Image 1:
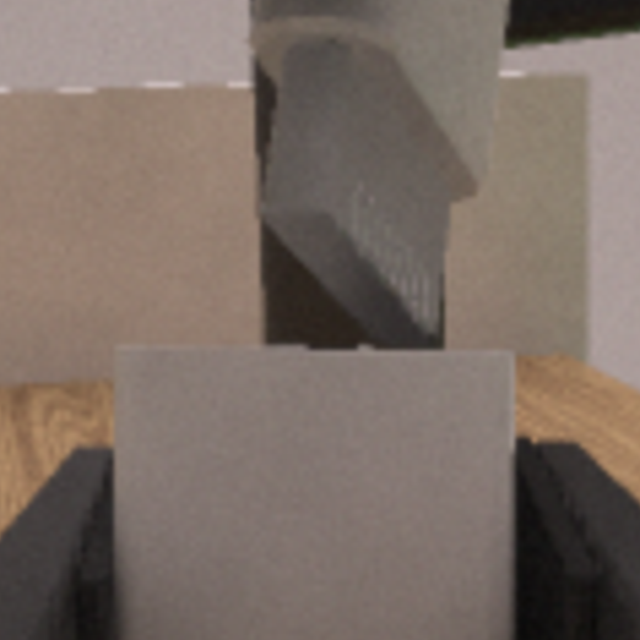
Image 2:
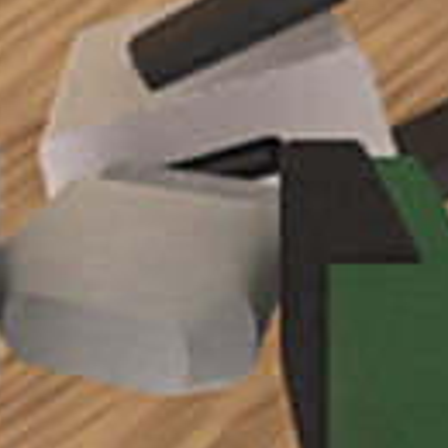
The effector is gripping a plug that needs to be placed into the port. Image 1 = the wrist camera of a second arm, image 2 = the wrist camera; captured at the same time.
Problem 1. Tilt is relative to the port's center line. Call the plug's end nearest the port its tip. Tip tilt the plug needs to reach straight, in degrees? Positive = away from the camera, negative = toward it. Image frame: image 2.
-2.1°
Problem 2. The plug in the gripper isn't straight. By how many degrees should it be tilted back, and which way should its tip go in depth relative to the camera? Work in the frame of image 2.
2.1°, tip toward the camera
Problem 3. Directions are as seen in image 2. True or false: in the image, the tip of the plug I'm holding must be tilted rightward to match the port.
False
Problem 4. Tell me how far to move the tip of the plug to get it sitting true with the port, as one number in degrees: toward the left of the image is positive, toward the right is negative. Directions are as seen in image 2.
18.8°
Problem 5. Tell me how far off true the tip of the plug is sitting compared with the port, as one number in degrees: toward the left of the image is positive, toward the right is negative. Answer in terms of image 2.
-18.8°
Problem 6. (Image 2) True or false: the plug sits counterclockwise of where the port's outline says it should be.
False.
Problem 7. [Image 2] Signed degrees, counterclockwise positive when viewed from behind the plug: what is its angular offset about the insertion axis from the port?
-16.1
